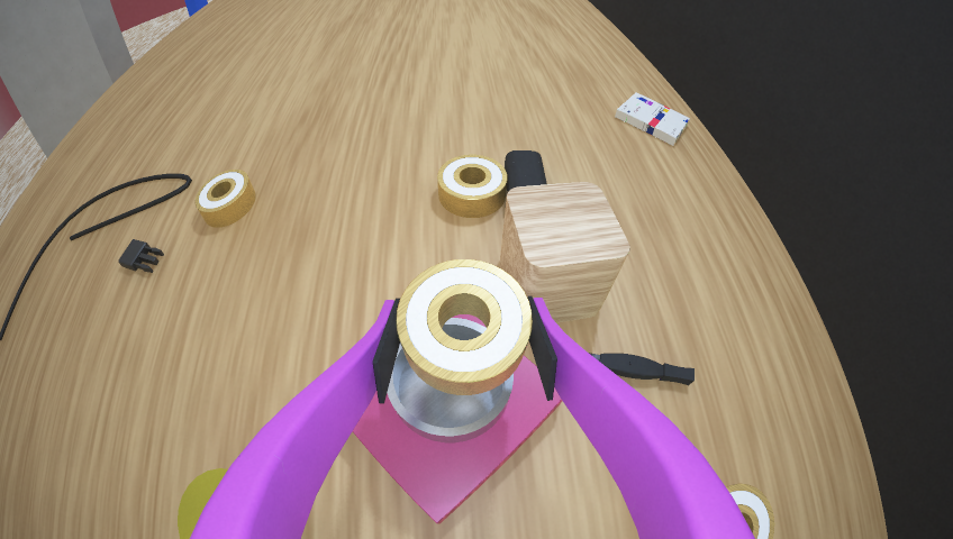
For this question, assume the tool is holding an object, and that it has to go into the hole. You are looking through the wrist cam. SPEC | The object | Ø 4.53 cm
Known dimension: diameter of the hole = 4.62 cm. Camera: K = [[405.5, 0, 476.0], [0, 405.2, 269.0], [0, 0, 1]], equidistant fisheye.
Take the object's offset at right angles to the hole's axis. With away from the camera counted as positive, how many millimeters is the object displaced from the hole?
5.2 mm
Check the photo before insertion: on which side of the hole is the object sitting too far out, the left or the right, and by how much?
The right, 6.8 mm
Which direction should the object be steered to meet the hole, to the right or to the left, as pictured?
It should be steered to the left.
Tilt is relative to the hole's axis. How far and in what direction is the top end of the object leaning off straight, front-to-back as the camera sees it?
4° toward the camera
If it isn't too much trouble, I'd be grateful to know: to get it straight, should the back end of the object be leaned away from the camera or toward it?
Away
